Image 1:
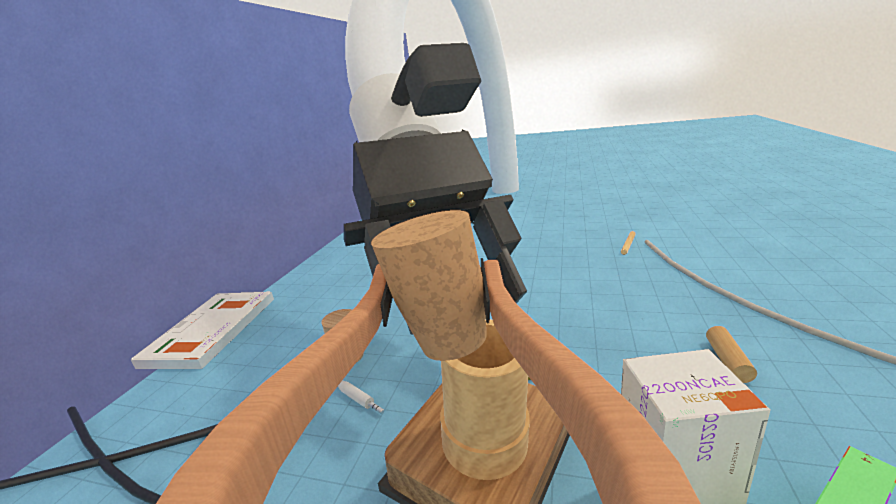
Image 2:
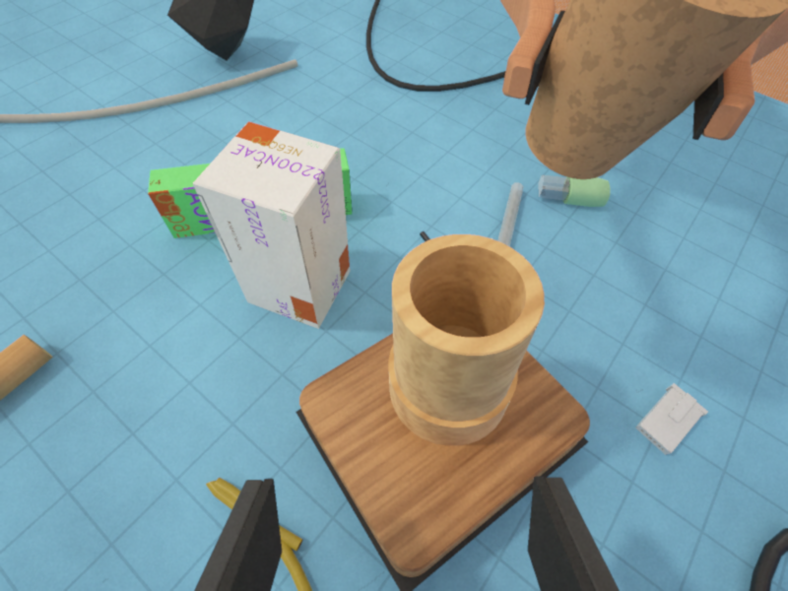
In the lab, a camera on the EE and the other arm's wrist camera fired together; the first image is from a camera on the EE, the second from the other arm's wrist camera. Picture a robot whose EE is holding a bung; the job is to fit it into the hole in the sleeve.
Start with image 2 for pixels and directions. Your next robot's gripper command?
Tilt the bung's back end 12.6° left and 7.5° away from the camera, pivoting on its leading end. Move the bung 15.4 mm left and 31.6 mm toward the camera. Then push it straight in.
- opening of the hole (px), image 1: x=484, y=344
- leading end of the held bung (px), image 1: x=454, y=340
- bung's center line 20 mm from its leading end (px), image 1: x=439, y=291
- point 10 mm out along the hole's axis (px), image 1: x=484, y=327
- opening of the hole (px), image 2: x=467, y=287
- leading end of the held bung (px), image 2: x=570, y=141
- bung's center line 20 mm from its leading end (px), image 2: x=616, y=74
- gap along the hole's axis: 28.7 mm
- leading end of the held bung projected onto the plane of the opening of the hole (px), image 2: x=542, y=223
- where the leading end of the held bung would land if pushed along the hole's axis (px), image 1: x=457, y=398
